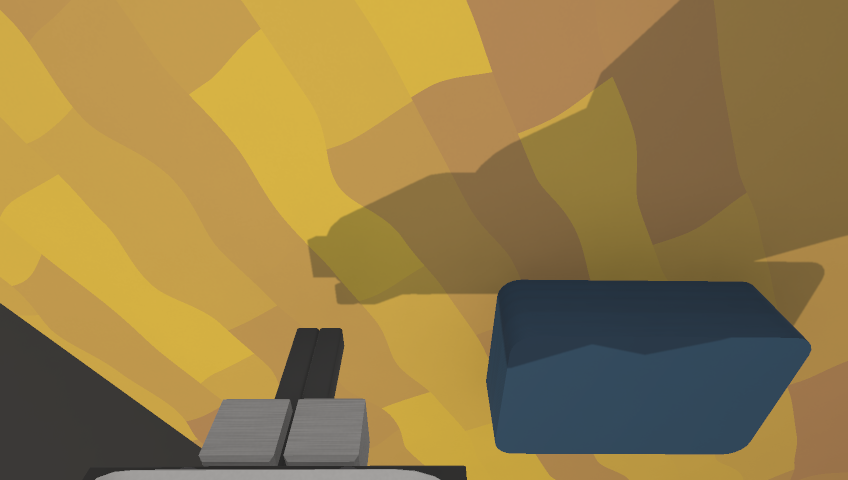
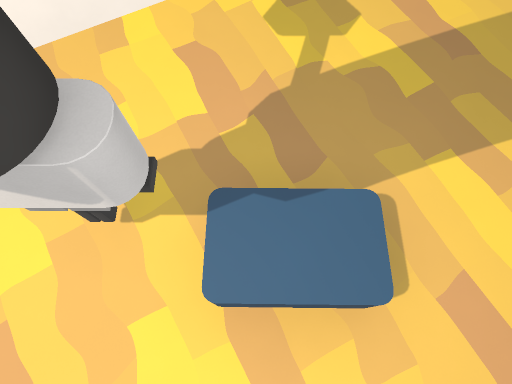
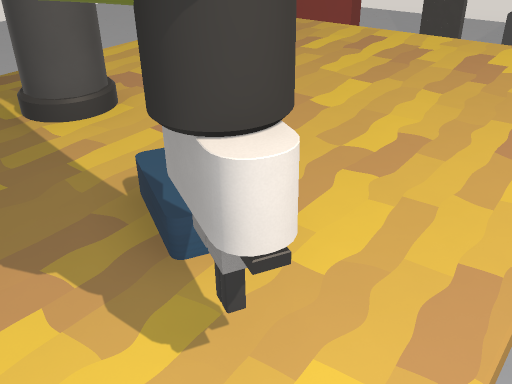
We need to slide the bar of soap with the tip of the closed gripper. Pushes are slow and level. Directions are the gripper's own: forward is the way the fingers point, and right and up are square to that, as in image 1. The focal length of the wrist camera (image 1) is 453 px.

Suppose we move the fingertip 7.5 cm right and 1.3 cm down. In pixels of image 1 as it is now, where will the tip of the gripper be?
(545, 365)

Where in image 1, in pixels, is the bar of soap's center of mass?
(624, 369)

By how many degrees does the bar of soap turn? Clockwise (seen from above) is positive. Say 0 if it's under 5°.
0

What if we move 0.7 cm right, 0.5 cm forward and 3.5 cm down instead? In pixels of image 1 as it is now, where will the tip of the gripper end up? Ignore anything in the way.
(352, 396)
